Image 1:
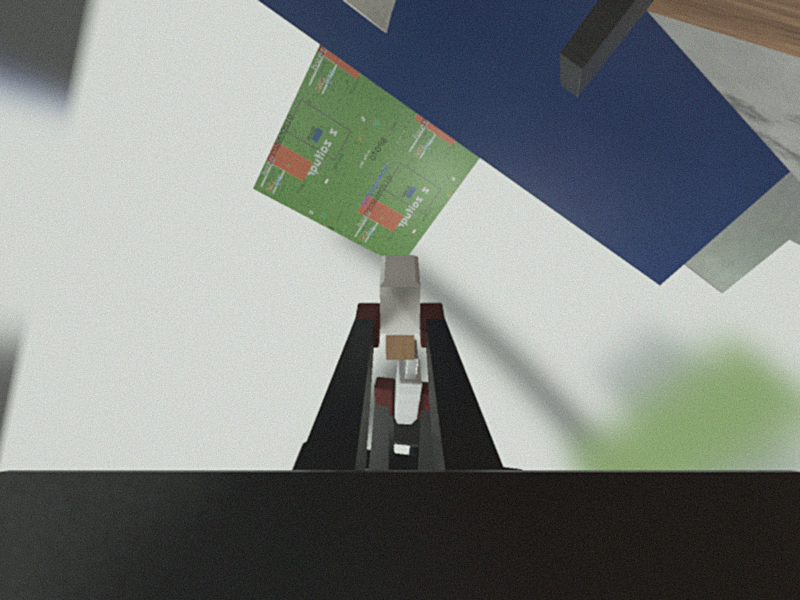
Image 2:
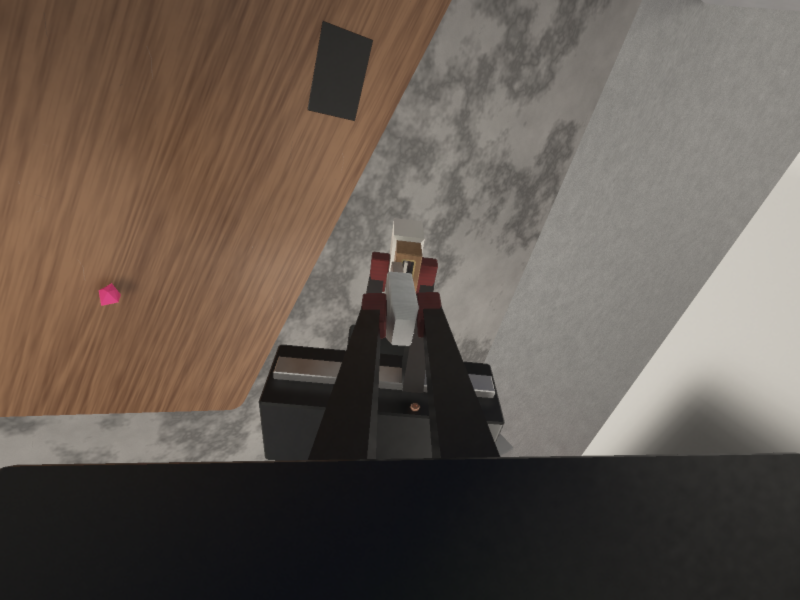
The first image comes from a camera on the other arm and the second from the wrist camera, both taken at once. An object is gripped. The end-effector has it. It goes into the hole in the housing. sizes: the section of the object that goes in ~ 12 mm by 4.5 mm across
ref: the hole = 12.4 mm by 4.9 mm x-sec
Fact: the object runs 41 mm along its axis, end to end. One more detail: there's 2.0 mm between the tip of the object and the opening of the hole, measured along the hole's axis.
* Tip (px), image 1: (412,348)
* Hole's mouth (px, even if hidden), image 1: (399,345)
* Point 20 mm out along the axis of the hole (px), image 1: (399,380)
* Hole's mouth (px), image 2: (406,273)
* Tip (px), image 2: (395,273)
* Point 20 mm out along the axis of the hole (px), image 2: (407,298)
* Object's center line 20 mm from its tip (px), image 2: (398,299)
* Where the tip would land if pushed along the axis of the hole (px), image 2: (395,271)
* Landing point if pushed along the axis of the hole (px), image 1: (412,344)

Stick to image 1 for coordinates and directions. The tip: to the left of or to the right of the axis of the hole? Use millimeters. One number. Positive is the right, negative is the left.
+5.1

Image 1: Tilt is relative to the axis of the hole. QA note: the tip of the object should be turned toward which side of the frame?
Left

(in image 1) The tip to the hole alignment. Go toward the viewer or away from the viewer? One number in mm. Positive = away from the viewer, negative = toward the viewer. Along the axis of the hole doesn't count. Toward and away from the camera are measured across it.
-0.4

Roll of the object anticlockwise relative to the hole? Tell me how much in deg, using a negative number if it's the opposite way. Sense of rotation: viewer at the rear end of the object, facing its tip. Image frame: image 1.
-1

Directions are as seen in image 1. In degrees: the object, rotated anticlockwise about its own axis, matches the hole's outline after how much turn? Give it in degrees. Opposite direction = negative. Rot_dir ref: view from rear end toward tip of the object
+1

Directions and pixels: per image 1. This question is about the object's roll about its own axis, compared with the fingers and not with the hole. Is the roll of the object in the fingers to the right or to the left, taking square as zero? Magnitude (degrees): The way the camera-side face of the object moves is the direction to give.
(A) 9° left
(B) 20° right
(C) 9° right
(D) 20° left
C

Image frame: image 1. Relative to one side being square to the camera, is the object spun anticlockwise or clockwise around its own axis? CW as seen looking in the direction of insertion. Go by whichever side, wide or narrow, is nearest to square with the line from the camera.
Clockwise
